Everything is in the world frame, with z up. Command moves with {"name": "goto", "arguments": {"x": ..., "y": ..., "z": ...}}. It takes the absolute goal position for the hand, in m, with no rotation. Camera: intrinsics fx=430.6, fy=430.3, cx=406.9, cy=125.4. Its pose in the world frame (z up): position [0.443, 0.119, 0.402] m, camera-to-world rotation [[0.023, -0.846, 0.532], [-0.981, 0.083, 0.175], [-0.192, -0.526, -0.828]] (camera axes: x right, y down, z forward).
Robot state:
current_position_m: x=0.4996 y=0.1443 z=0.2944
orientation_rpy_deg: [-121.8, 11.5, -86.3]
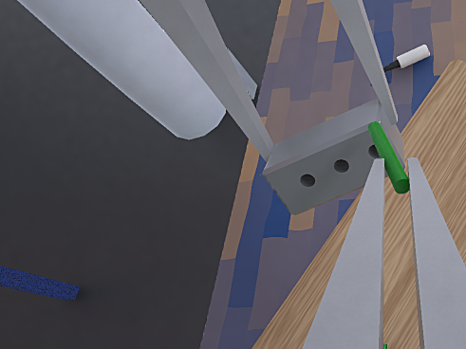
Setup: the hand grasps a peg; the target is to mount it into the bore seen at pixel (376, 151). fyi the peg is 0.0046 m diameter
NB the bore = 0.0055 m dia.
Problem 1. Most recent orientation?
[-121.8, 11.5, -86.3]
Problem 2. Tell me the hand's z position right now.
0.2944 m
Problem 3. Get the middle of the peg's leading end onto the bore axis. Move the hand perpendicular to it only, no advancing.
{"name": "goto", "arguments": {"x": 0.4934, "y": 0.1460, "z": 0.2848}}
